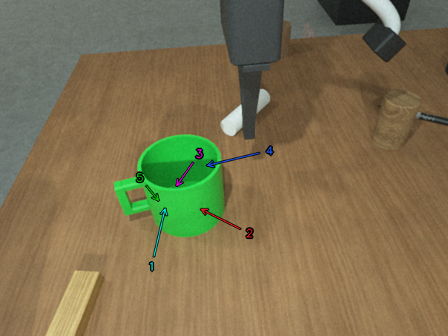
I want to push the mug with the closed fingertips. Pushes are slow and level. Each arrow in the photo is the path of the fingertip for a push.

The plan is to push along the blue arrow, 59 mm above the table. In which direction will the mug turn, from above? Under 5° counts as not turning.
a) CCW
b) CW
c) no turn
c
